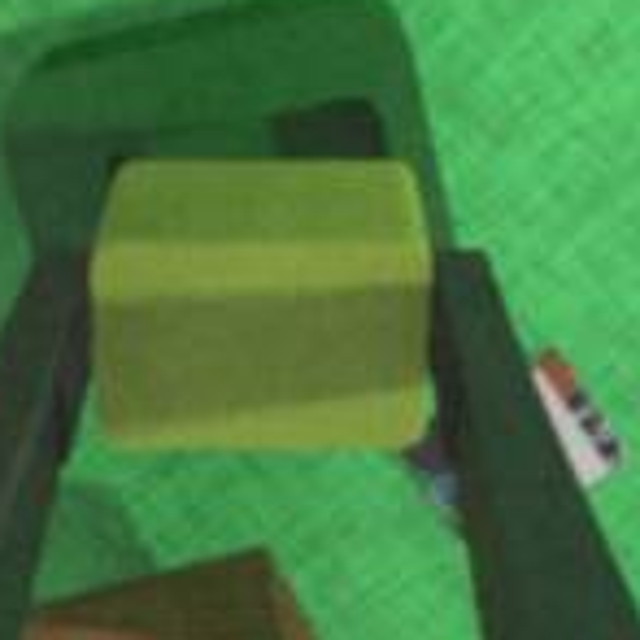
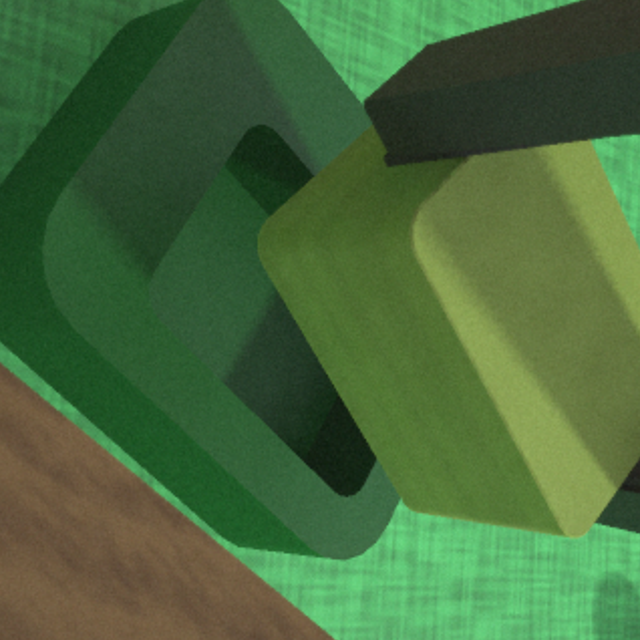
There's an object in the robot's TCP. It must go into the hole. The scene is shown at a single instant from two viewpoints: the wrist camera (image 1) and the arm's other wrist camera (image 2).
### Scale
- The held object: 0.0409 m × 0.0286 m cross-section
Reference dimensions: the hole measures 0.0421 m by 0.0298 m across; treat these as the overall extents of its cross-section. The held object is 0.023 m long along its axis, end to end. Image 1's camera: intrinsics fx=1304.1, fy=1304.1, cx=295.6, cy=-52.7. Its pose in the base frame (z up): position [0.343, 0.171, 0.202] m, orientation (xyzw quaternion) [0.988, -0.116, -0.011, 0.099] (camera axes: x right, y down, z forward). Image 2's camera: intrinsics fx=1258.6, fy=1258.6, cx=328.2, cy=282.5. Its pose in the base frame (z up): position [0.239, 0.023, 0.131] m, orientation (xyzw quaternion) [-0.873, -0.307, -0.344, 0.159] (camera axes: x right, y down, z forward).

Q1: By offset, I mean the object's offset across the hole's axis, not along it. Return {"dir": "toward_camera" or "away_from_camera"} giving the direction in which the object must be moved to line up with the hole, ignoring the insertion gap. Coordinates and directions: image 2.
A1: {"dir": "toward_camera"}
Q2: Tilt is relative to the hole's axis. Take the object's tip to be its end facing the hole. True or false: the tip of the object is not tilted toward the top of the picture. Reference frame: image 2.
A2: False
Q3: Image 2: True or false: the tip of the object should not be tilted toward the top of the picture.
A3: True
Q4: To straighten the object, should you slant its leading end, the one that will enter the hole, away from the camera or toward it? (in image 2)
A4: toward
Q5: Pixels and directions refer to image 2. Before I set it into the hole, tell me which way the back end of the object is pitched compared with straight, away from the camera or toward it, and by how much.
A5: Toward the camera by 4°
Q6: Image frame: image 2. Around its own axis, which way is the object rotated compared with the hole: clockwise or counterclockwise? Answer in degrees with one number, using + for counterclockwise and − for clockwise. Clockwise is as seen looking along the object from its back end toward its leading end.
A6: -13
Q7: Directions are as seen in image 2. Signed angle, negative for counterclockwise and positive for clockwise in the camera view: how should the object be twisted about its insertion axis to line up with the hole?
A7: -13°
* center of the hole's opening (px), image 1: (260, 213)
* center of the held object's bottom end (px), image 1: (265, 253)
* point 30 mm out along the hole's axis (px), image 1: (254, 306)
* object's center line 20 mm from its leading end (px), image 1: (261, 334)
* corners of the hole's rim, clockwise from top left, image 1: (99, 153), (374, 90), (418, 272), (150, 332)
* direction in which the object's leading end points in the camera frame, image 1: [0.00, -0.27, 0.96]
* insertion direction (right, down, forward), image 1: [0.00, -0.20, 0.98]
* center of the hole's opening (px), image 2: (306, 314)
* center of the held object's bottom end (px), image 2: (408, 311)
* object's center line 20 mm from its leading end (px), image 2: (542, 310)
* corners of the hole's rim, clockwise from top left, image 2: (259, 110), (441, 327), (352, 509), (137, 298)
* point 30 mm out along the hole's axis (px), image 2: (497, 300)
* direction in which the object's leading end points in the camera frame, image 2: [-0.65, 0.02, 0.76]
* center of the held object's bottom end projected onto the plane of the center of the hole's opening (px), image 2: (314, 317)
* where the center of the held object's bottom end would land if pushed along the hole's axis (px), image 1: (267, 208)
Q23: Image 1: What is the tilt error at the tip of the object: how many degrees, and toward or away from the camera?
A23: 4° toward the camera
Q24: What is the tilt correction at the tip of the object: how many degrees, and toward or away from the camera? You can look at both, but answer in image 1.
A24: 4° away from the camera
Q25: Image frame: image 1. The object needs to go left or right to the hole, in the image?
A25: Left
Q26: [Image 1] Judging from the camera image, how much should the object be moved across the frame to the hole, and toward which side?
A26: 1.0 mm toward the left
